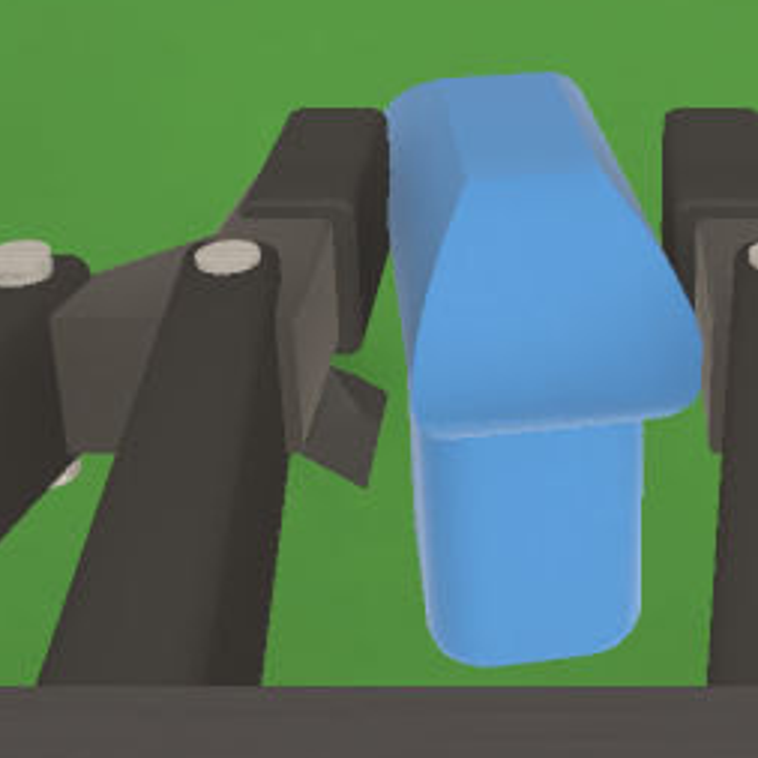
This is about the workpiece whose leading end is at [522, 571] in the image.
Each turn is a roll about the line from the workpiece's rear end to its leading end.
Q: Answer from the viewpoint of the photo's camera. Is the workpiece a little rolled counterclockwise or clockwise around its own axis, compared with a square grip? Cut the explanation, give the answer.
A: Counterclockwise
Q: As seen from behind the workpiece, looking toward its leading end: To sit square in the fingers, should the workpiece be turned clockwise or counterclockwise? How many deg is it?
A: Clockwise, 10 deg
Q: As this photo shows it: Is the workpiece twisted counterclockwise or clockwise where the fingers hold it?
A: Counterclockwise
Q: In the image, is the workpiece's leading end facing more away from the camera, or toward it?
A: Away
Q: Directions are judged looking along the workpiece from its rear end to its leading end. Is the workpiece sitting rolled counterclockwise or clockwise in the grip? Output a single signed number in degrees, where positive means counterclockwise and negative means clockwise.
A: 10
